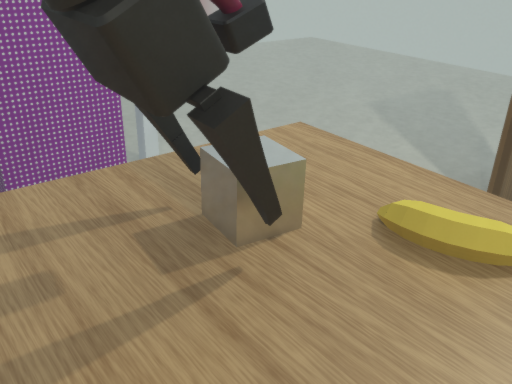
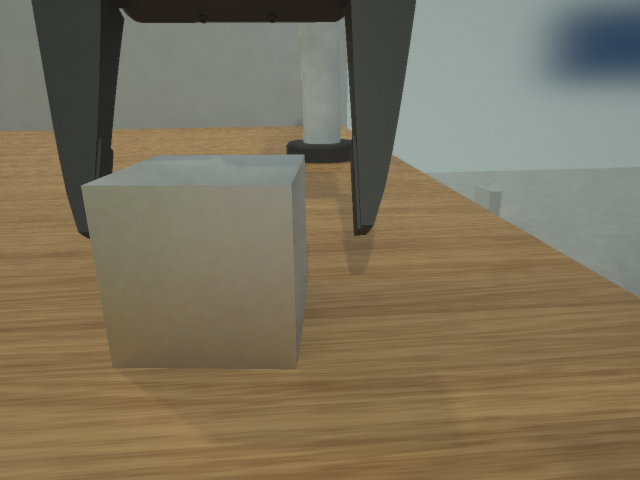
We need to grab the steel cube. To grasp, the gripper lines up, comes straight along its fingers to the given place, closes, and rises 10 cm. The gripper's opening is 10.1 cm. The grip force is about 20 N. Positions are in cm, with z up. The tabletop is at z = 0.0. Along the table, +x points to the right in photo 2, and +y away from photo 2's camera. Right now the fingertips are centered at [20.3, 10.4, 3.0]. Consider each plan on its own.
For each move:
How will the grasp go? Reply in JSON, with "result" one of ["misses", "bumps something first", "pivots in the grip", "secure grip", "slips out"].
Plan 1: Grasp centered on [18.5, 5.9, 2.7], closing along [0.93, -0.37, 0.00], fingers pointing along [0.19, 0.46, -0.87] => {"result": "slips out"}
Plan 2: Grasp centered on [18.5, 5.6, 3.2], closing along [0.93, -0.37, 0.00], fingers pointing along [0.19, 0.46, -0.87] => {"result": "slips out"}
